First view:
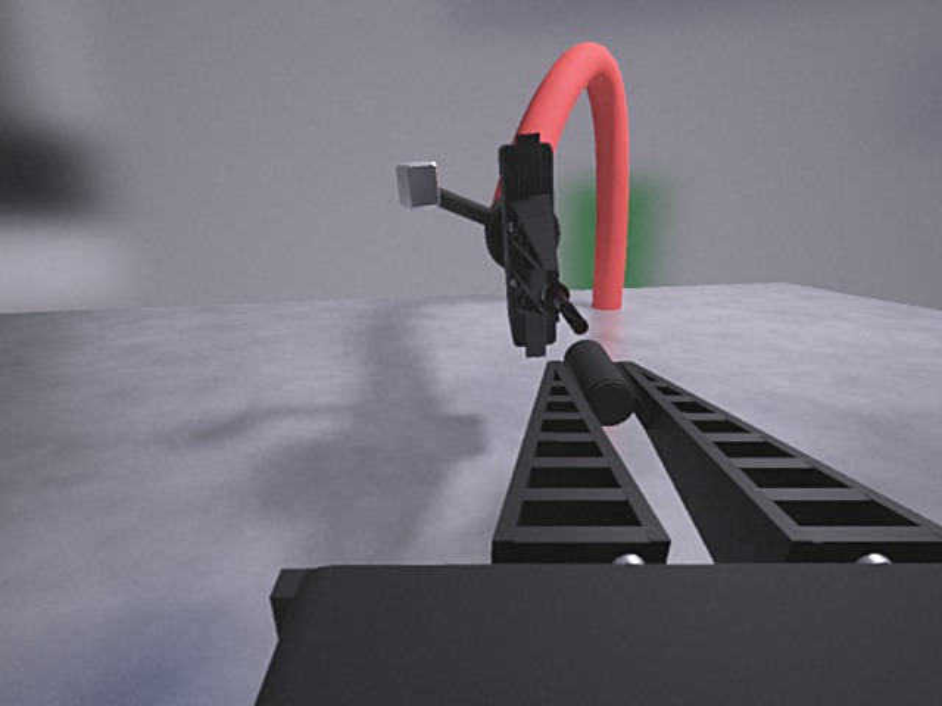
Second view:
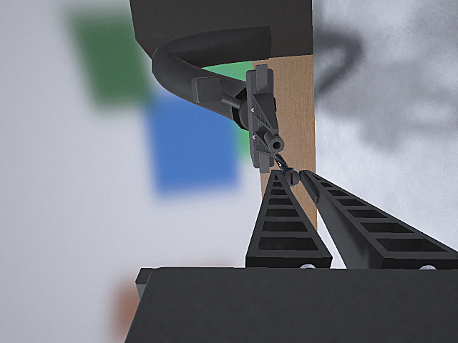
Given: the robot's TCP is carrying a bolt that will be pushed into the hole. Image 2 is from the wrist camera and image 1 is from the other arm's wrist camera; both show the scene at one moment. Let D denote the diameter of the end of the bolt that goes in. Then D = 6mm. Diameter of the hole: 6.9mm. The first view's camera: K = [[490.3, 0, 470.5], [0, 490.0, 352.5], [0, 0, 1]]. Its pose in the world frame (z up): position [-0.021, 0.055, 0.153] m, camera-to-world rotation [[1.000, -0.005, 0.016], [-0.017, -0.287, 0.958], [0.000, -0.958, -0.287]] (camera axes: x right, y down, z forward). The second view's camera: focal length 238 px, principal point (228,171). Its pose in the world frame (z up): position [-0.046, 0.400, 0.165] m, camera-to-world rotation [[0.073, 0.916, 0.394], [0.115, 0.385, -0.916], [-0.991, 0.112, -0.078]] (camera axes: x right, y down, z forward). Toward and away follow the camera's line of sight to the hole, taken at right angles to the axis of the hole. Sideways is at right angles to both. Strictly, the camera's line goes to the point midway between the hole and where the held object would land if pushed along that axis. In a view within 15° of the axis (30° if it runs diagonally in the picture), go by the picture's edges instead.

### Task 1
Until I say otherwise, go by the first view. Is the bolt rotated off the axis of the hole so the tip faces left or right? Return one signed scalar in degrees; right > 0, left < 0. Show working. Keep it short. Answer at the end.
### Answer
Tip at (580,327)
30 mm back along its center line: (562,303)
If it were straight, that would be at (564,302)
The difference has a component of 2.6 px left
At about 2.46 px/mm, that's 2.6 / 2.46 = 1.1 mm
Its rear end leans asin(1.1 / 30) = 2° that way, so its tip points right
Final answer: +2

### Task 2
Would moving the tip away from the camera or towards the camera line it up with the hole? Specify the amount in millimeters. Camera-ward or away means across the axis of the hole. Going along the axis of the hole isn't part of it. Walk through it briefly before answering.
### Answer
The first view: tip at (580,327), hole at (584,358)
The second view: tip at (277,157), hole at (276,145)
Let g be the gap along the axis, d the offset away from the first view's camera, and s the offset to the right in the first view
s ≈ 4.3 mm
In the first view it looks 10.2 mm out along the axis: 0.46 g - 0.89 d + 0.03 s = 10.2
In the second view it looks 8.3 mm out along the axis: 0.35 g + 0.84 d + 0.42 s = 8.3
Solving: g = 20.4 mm, d = -0.8 mm
Final answer: 0.8 mm away
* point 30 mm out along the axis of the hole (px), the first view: (566,326)
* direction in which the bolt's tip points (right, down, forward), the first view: [0.06, 0.39, -0.92]
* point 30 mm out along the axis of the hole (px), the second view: (284,157)
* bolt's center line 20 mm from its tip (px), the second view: (283,165)
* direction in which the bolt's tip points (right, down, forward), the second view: [0.00, -0.36, 0.93]
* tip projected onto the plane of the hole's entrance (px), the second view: (273,149)
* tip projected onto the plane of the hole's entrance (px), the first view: (595,350)
